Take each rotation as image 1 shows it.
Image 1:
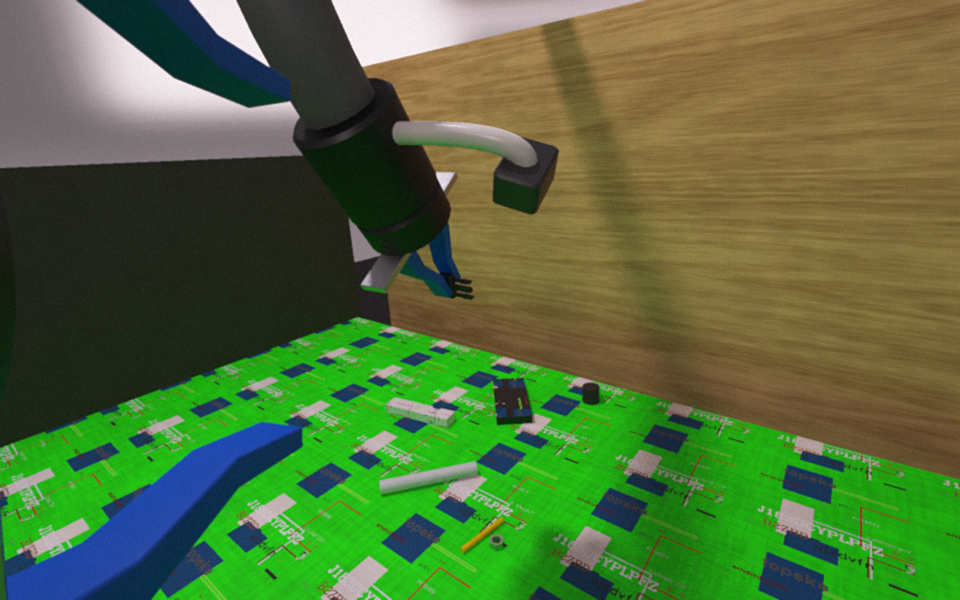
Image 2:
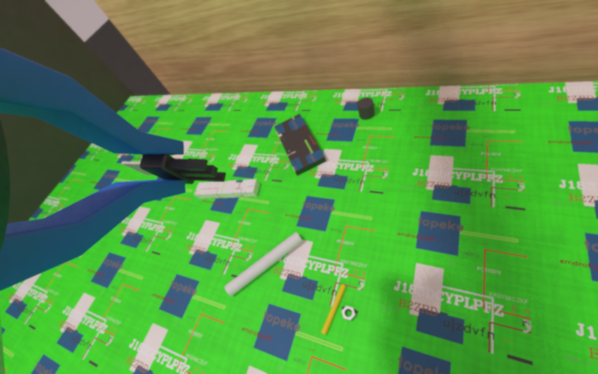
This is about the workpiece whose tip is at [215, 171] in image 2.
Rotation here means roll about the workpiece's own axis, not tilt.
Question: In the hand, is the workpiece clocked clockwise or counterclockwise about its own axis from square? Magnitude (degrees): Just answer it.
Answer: Clockwise, 22°
